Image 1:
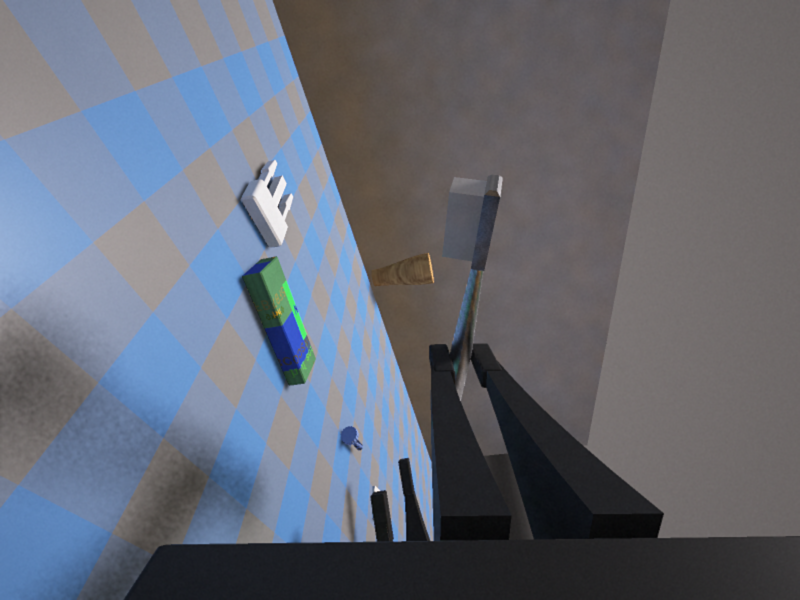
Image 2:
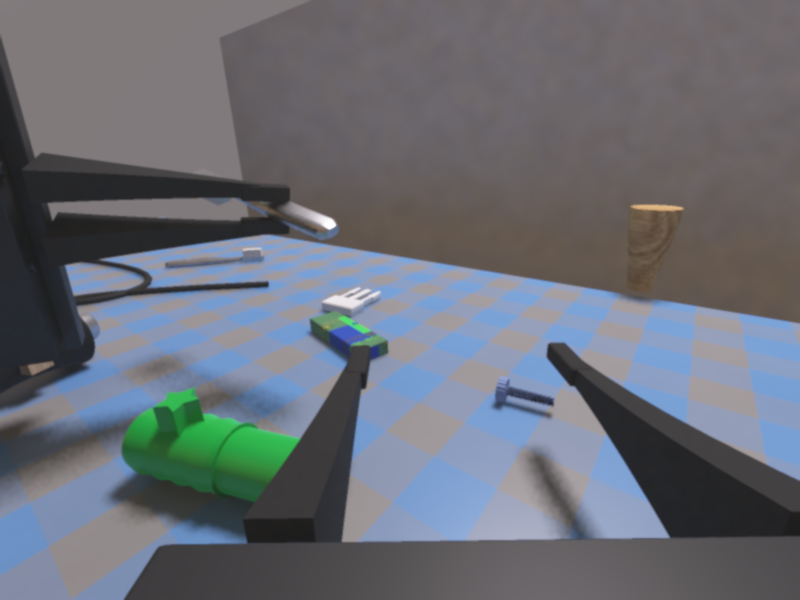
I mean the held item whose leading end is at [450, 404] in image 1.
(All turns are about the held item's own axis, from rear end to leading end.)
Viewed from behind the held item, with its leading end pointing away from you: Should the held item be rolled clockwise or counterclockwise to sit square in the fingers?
counterclockwise
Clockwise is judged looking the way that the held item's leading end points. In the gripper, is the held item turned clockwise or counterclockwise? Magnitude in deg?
clockwise, 15°
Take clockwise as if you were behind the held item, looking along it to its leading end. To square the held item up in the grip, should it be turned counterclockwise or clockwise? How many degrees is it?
counterclockwise, 15°
